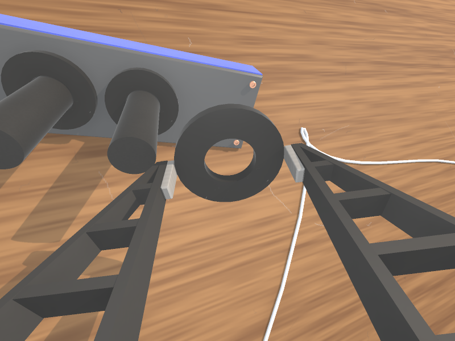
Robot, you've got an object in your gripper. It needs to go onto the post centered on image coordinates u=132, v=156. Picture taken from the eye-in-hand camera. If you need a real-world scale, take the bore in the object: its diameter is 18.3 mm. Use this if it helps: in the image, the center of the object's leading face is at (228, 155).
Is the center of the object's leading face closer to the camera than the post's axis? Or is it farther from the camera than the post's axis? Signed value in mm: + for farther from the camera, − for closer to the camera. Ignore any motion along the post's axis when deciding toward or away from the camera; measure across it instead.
-6

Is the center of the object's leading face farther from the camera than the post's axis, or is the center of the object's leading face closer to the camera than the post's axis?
closer

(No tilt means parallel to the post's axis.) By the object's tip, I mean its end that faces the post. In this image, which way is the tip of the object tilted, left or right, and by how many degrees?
Right, 5.6 degrees

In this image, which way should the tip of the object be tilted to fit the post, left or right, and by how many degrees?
Left, 5.6 degrees
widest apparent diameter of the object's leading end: 106 px
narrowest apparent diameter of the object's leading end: 90 px
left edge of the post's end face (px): (107, 158)
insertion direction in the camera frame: [-0.21, -0.62, 0.76]
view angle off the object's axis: 32.5°
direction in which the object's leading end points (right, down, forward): [-0.12, -0.58, 0.81]
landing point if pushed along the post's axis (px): (223, 140)
